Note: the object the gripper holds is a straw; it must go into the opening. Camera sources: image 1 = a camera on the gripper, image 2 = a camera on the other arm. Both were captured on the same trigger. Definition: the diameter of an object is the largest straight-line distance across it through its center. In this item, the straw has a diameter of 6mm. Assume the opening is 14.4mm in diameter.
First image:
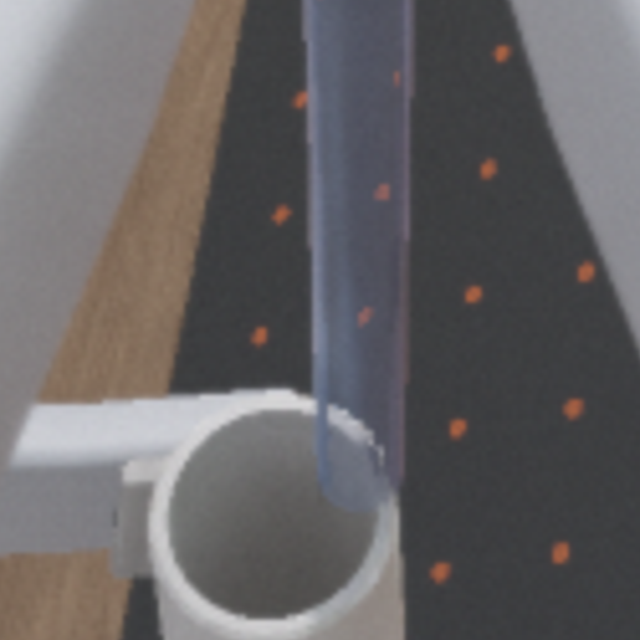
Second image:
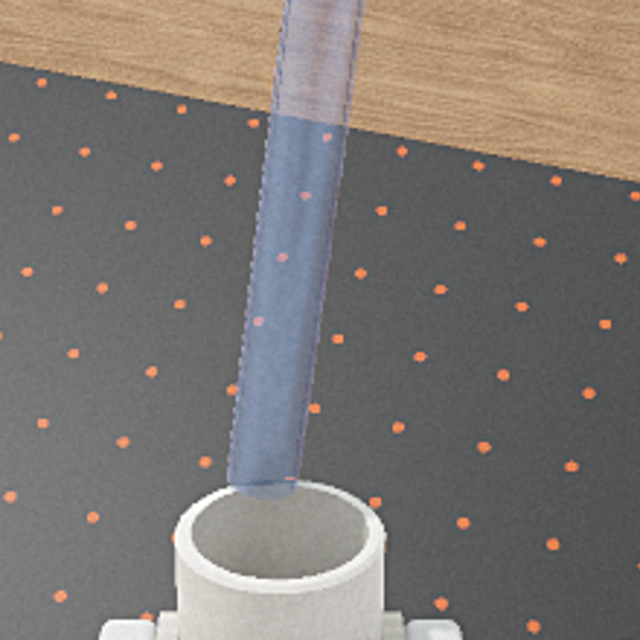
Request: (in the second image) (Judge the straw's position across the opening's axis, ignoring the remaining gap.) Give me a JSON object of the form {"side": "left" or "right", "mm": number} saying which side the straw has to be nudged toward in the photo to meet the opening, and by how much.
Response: {"side": "right", "mm": 1.4}
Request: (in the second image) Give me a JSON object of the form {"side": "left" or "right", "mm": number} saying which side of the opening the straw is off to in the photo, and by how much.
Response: {"side": "left", "mm": 1.4}
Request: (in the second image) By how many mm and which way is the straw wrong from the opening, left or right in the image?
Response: 1.4 mm left
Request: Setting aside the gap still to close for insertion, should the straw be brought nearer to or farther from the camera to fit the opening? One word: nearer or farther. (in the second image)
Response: nearer
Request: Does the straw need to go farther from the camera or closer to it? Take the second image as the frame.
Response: Closer to the camera, by 6.2 mm.
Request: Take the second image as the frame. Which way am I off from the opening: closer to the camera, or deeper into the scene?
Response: Deeper into the scene.
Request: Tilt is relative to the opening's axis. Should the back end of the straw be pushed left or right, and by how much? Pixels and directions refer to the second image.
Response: Left, 7°
